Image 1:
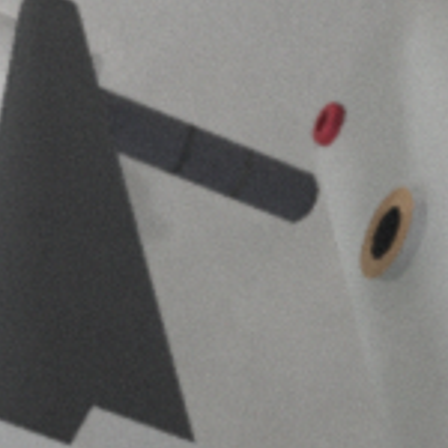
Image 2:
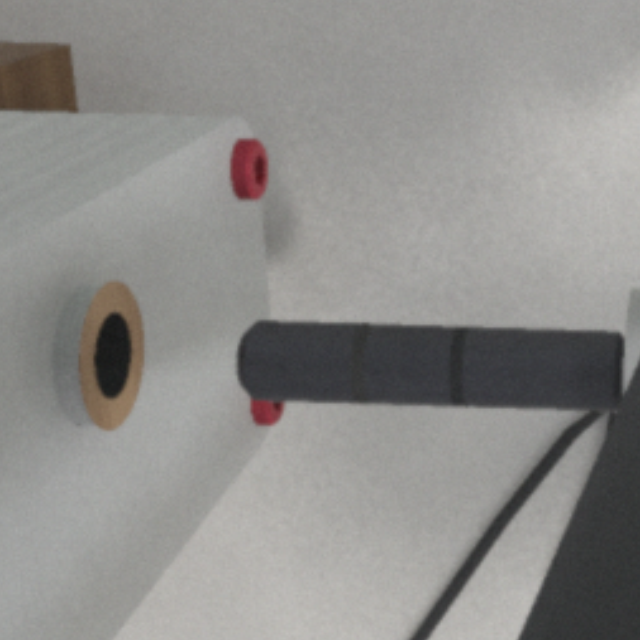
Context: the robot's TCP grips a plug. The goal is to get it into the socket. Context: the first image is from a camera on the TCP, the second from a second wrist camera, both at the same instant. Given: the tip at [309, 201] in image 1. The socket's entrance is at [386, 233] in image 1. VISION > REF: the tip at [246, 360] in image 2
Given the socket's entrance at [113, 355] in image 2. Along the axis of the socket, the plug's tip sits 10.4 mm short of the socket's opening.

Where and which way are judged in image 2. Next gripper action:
It's lined up and straight, so guide it straight in.
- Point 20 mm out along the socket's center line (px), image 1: [236, 172]
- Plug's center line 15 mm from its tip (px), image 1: [195, 155]
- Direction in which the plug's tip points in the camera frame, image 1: [0.91, 0.36, 0.20]
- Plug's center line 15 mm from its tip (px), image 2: [437, 365]
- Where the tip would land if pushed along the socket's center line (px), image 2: [113, 356]
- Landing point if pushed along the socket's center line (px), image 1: [386, 232]
